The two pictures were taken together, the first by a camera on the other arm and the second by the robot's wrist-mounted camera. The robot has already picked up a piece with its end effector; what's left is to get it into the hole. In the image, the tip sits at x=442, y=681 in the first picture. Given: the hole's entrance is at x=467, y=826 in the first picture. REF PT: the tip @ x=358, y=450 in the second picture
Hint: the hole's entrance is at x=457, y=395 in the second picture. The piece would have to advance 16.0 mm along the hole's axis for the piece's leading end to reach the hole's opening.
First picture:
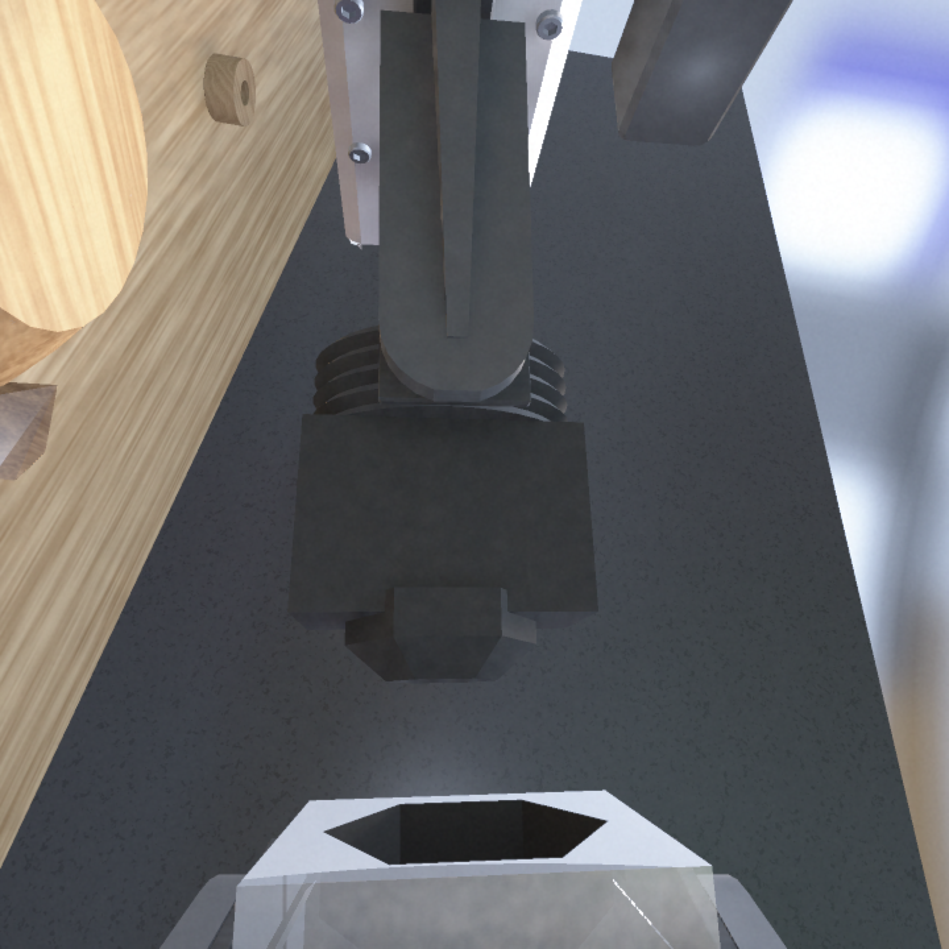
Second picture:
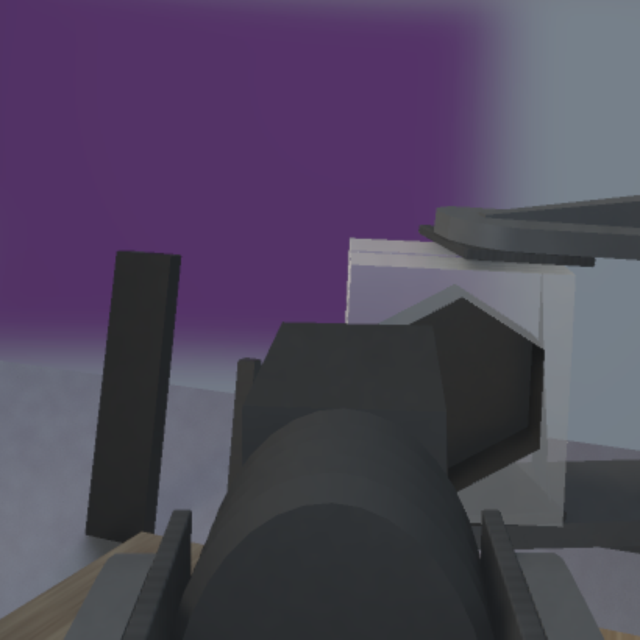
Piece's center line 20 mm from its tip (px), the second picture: x=350, y=523

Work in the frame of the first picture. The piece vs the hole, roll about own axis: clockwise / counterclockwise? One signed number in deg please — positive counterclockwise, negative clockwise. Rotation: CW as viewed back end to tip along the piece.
2

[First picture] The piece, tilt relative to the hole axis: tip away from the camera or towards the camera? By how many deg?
Towards, 4°

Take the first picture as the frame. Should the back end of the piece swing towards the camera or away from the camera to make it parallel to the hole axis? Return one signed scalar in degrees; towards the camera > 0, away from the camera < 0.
4

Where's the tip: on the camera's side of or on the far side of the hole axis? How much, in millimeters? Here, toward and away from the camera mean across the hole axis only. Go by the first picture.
Far side, 17.0 mm

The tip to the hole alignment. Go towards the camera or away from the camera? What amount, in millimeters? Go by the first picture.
Towards, 17.0 mm
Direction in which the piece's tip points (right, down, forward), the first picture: [0.02, 0.94, -0.33]
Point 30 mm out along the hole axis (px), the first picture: x=463, y=571
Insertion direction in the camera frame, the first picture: [0.02, 0.96, -0.27]
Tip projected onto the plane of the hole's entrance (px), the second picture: x=356, y=406
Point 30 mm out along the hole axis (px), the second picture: x=489, y=486
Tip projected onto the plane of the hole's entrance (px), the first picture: x=442, y=798
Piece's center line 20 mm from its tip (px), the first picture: x=442, y=549
